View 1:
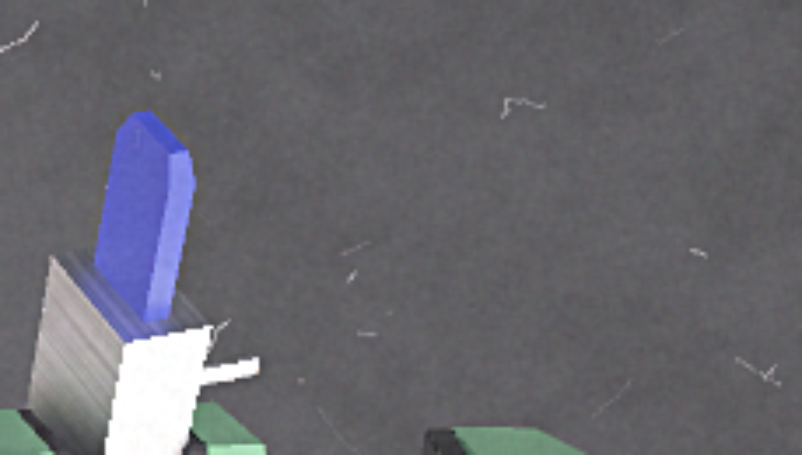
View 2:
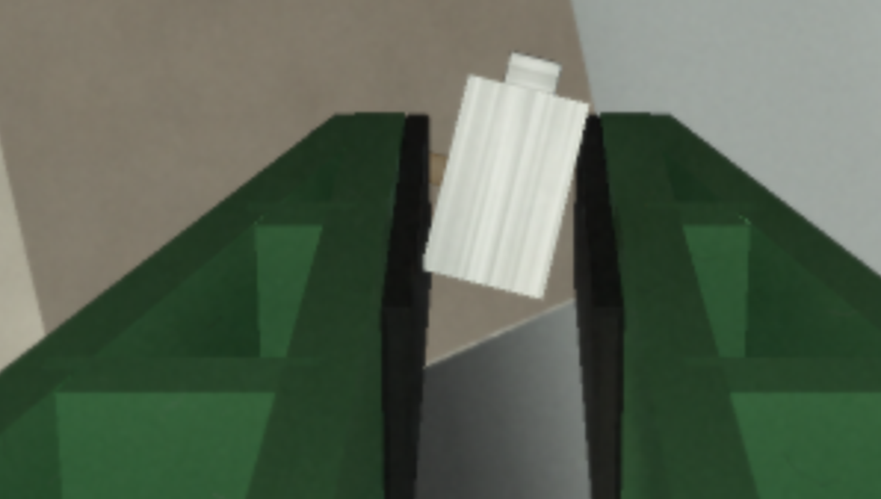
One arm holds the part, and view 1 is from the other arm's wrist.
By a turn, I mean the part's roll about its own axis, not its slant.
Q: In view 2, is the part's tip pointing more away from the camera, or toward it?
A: Away

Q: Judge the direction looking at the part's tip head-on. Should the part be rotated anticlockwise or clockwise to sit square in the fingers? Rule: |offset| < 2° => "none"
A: Clockwise

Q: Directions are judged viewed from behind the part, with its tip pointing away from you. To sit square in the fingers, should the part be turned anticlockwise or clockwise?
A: Anticlockwise

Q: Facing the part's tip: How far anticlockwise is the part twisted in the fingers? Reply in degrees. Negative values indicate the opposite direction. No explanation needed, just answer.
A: 13.8
